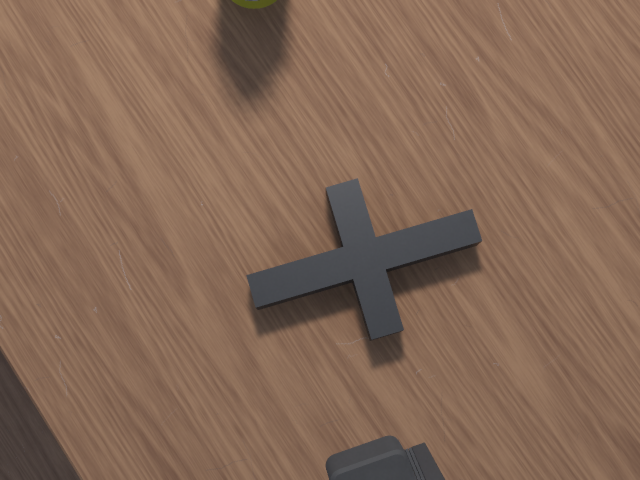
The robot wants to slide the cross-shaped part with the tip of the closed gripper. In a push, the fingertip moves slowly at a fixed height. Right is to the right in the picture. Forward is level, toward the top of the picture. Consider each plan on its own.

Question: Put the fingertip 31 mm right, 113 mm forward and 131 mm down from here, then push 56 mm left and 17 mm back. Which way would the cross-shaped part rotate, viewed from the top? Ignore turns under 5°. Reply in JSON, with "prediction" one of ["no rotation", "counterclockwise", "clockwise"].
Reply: {"prediction": "clockwise"}

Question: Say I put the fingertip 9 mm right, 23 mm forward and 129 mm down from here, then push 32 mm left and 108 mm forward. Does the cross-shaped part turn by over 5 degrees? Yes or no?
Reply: No

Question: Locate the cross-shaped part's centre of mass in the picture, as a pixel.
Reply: [363, 260]

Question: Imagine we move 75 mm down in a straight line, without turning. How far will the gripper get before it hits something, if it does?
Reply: All the way

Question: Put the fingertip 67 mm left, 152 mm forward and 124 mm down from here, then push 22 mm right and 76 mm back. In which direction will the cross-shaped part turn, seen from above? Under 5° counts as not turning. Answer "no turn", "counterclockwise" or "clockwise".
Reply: counterclockwise

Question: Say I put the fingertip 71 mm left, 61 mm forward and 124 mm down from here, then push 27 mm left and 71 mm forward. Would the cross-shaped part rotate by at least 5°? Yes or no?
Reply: Yes

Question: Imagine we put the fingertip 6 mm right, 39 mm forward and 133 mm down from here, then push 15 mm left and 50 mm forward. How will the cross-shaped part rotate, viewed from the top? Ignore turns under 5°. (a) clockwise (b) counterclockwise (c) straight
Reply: c

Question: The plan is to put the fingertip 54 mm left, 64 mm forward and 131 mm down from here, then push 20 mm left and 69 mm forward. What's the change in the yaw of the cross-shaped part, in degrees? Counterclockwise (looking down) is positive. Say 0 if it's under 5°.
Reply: -31

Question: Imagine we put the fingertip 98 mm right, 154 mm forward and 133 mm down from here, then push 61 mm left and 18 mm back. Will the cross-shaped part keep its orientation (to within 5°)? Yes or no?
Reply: Yes

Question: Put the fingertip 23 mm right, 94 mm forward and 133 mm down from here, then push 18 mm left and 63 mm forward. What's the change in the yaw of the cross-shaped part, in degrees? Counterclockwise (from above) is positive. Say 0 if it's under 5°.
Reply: 32
